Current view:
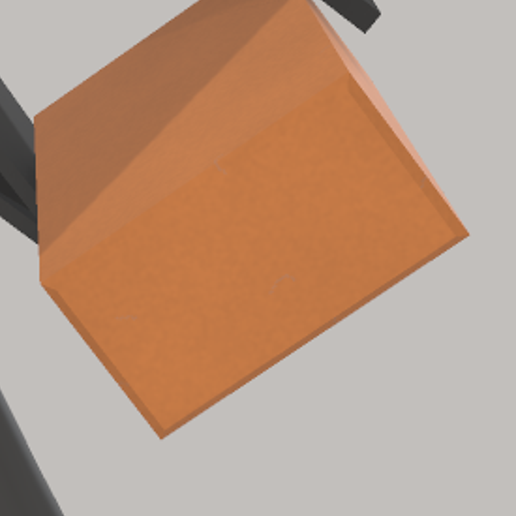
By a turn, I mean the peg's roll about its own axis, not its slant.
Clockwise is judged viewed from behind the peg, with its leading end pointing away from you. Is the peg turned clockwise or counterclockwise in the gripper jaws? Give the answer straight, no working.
Counterclockwise
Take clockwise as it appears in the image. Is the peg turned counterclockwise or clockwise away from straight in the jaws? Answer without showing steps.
Clockwise
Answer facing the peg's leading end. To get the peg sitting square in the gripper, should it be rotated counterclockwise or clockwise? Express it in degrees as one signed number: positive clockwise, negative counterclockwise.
-14.4
